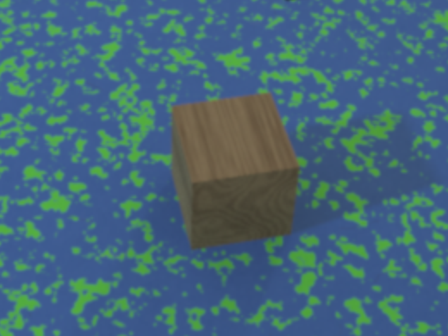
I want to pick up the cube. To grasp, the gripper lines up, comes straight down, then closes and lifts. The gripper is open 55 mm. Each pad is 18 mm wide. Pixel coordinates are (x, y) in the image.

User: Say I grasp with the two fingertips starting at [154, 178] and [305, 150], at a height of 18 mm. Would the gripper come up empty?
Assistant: No
